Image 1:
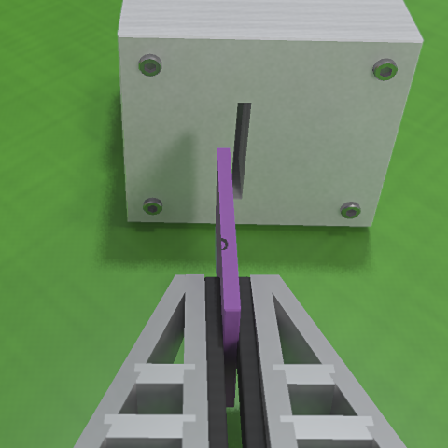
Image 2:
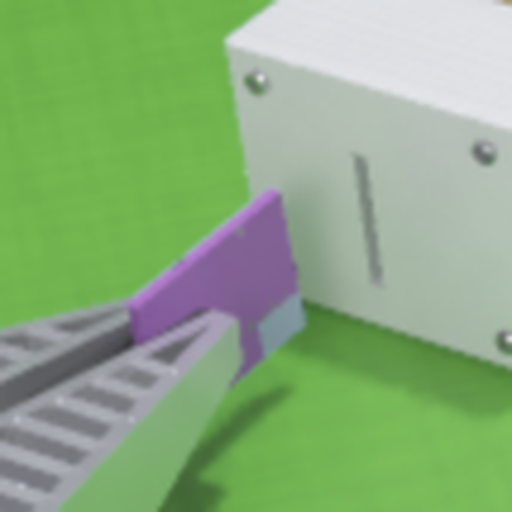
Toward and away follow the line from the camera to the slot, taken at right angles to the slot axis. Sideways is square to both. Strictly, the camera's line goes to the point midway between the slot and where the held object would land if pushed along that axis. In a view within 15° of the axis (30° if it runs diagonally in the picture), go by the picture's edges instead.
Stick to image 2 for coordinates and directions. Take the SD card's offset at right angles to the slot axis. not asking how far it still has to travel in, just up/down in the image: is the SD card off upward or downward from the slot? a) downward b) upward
b

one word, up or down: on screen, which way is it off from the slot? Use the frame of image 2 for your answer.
up

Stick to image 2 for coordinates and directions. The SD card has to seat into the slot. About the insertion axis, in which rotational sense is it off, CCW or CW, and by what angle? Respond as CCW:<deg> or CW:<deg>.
CCW:2

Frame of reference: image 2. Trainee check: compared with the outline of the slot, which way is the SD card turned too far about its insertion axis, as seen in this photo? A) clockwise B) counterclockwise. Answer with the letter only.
B

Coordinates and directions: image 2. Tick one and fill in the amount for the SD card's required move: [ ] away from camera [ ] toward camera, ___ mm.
Toward camera, 2 mm

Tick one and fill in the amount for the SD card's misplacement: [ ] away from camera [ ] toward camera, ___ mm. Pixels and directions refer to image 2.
Away from camera, 2 mm
